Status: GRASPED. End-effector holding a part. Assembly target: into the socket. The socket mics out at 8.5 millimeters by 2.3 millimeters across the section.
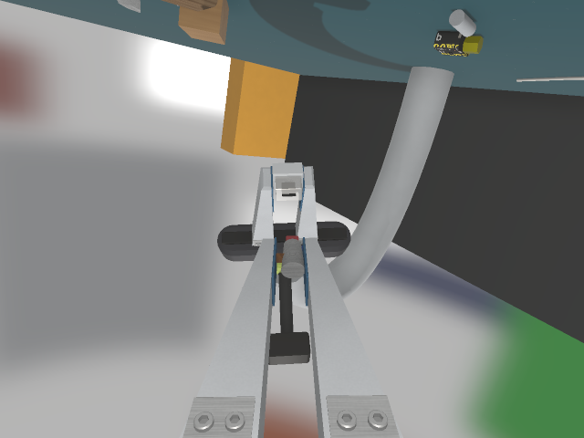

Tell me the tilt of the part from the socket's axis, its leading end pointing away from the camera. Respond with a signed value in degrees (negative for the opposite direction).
23
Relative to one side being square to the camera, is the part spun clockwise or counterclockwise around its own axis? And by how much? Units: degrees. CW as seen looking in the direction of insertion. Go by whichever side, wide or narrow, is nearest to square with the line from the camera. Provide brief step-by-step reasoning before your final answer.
Across its leading end, its midline runs from (286, 236) to (298, 236)
Square to the camera, that would run from (286, 237) to (298, 236)
So it's rolled about 1° clockwise
Answer: 1° clockwise
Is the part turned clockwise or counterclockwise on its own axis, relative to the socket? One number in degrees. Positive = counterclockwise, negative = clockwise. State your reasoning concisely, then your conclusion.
Across its leading end, its midline runs from (286, 236) to (298, 236)
Matched to the socket, that would run from (286, 236) to (298, 236)
So it's rolled about 0°
Answer: 0
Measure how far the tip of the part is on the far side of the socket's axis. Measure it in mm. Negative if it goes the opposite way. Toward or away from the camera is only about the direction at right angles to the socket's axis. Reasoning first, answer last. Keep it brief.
Leading end at (292, 236), socket at (289, 195)
Gap along the axis ≈ 18.0 mm
Pushed straight in, it lands at (290, 215)
Its miss has a component of 20.2 px farther from the camera
Scale that way ≈ 1.17 px/mm
Offset = 20.2 / 1.17 = 17.3 mm
Answer: 17.3
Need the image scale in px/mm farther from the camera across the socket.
1.2
